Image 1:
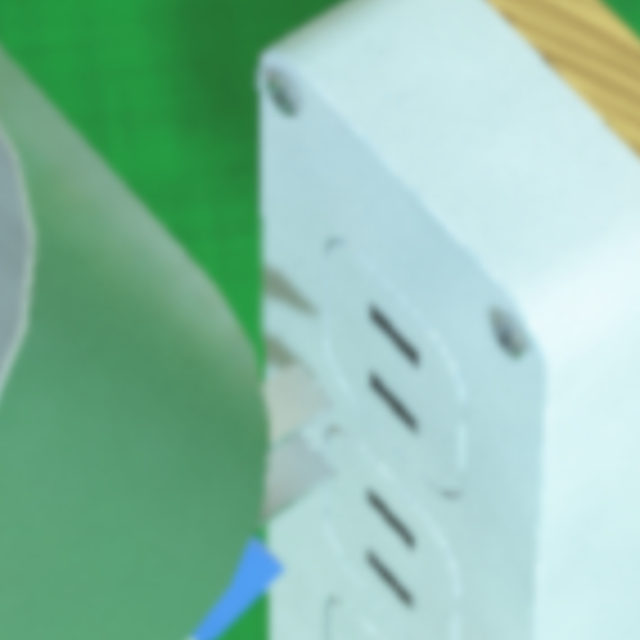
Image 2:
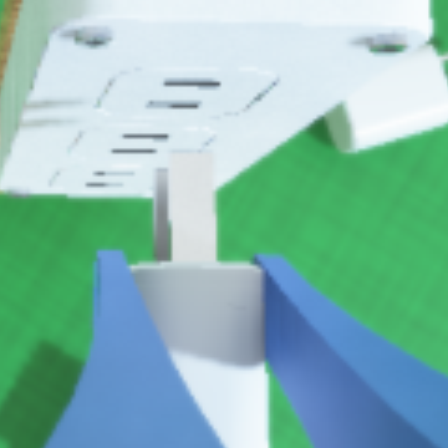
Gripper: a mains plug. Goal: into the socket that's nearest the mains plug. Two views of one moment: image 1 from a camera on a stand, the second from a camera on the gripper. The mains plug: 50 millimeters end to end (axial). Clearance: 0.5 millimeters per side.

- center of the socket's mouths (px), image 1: (393, 369)
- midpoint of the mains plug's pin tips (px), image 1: (317, 419)
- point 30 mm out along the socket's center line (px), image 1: (159, 520)
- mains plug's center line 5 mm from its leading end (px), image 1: (279, 444)
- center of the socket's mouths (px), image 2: (182, 94)
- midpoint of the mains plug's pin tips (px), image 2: (182, 159)
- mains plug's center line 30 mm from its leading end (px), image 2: (185, 363)
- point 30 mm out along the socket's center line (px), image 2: (183, 295)
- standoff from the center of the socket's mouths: 9.8 mm
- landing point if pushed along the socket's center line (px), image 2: (181, 95)
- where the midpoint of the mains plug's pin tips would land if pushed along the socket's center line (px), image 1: (393, 370)
